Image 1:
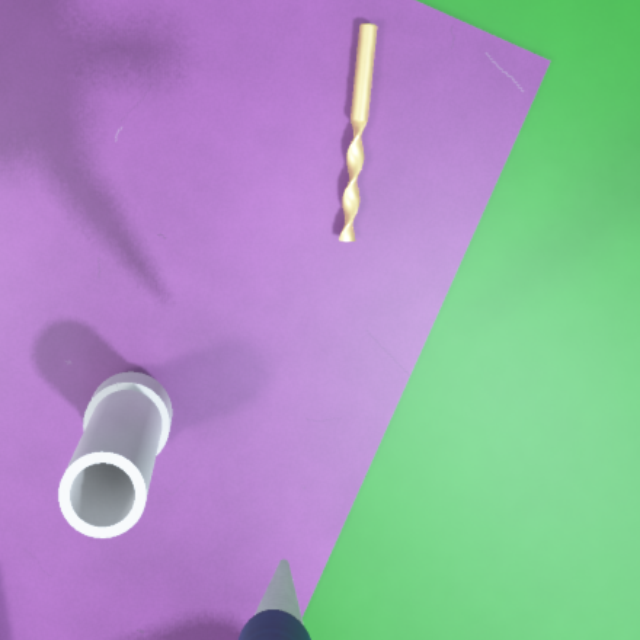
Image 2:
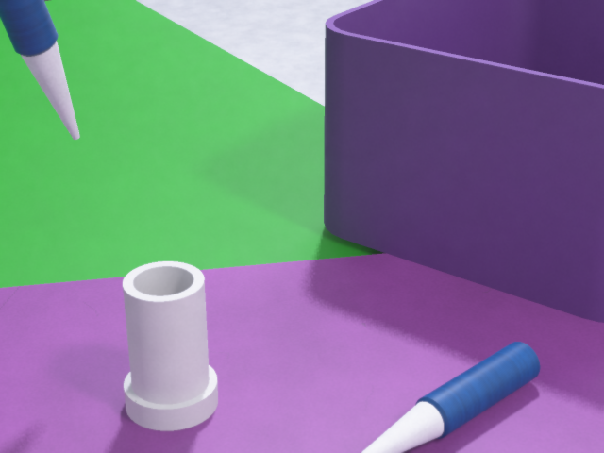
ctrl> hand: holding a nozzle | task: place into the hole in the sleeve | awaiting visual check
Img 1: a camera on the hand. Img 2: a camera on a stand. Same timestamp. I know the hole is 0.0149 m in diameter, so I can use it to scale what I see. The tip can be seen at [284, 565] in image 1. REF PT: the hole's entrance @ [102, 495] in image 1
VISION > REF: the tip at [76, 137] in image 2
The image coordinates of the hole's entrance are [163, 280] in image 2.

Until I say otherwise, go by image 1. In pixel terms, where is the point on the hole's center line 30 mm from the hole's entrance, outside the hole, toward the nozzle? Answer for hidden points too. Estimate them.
[64, 605]
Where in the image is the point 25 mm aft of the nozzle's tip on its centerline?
[277, 638]
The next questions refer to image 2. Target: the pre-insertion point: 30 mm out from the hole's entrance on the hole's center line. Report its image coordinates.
[155, 167]
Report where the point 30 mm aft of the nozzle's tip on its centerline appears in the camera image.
[35, 40]
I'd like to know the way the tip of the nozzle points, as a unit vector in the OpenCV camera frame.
[0.19, 0.72, 0.66]
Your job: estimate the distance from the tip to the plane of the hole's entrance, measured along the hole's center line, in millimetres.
25.2 mm
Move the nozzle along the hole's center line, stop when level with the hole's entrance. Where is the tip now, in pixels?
[85, 224]
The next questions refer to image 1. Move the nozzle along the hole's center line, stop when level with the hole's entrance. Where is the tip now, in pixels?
[275, 480]
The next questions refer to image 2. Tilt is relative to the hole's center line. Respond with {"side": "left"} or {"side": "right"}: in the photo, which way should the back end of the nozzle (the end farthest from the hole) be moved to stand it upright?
{"side": "right"}
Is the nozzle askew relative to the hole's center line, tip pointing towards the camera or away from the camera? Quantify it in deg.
Away, 14°
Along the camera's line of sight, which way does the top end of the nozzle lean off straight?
Toward the camera
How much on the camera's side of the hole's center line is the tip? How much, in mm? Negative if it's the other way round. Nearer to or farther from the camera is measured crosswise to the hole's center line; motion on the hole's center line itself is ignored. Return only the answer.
-34.8
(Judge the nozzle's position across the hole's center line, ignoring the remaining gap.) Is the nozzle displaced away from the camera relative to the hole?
Yes
